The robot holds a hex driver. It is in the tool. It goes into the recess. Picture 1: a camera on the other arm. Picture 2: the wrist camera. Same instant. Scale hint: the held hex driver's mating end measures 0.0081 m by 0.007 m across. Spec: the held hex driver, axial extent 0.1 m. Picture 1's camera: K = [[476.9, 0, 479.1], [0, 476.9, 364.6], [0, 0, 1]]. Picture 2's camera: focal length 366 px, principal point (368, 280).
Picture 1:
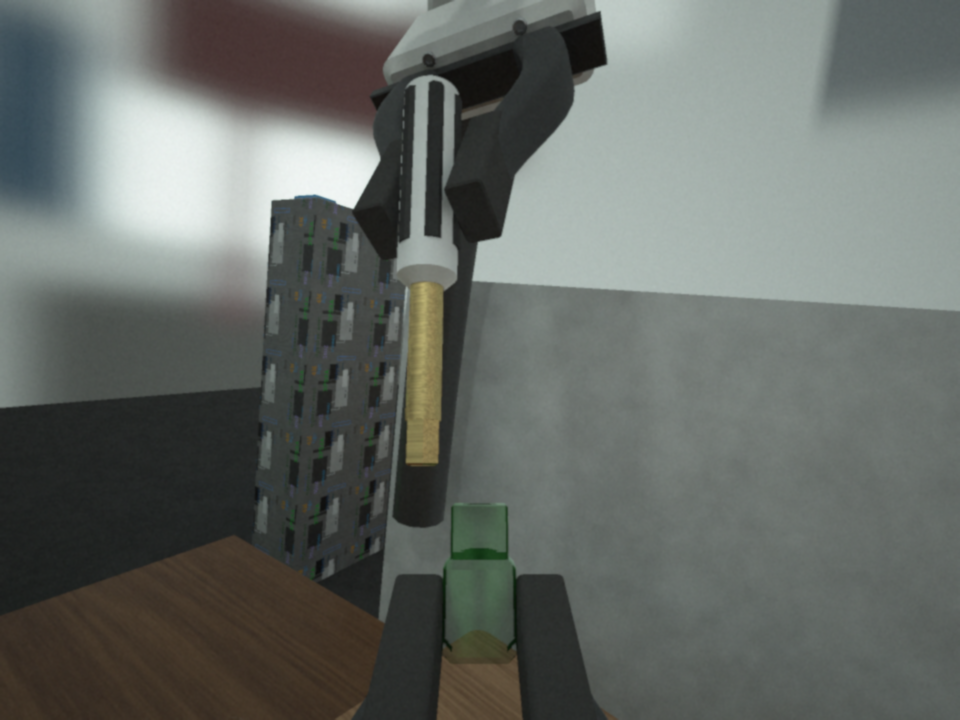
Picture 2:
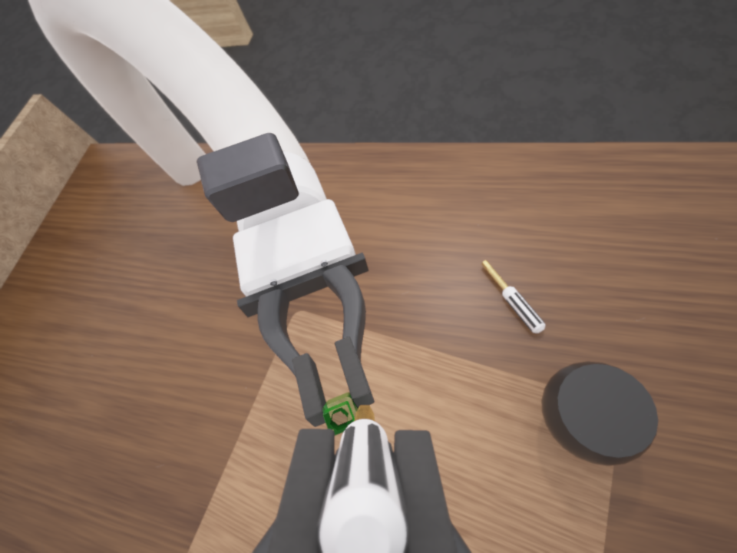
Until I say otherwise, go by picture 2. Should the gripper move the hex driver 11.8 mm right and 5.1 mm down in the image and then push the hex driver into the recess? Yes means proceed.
No. That move goes the wrong way. Turn the hex driver 22° counterclockwise, as seen from its back end. Shift the hex driver 11.8 mm left and 5.1 mm down in the image. Then push it straight in.
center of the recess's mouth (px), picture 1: (479, 504)
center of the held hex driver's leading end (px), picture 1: (421, 465)
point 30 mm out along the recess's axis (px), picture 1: (479, 371)
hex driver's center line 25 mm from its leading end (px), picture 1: (424, 357)
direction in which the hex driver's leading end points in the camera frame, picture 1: [0.00, 0.97, -0.23]
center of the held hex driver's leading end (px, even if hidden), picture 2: (364, 413)
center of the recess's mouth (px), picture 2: (338, 421)
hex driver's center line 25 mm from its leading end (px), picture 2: (364, 427)
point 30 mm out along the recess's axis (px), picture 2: (332, 439)
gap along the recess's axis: 8.3 mm
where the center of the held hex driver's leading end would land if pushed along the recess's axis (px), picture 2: (364, 409)
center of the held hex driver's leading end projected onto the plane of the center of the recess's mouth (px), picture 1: (420, 504)
